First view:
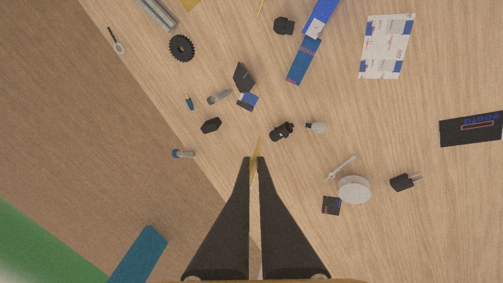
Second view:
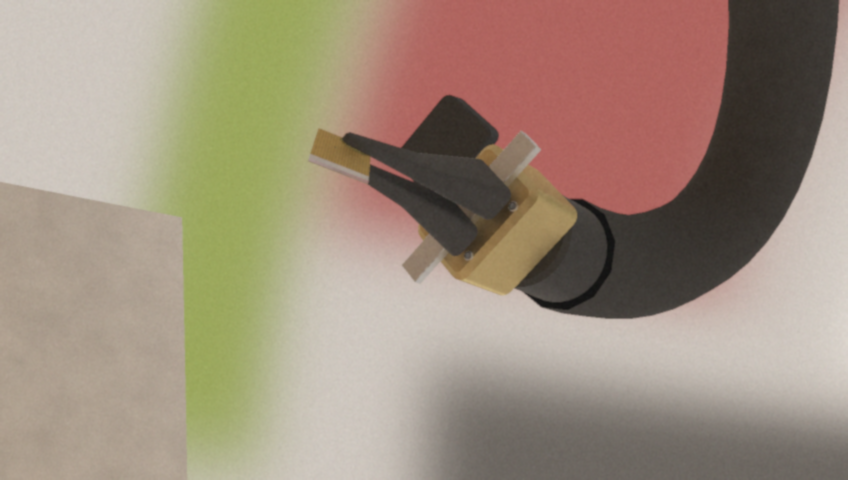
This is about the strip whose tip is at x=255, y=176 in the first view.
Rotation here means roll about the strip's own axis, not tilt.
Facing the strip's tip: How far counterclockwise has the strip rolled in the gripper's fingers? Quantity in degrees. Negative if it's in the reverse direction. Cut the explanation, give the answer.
18
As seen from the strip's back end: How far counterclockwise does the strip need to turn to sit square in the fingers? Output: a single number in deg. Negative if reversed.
18
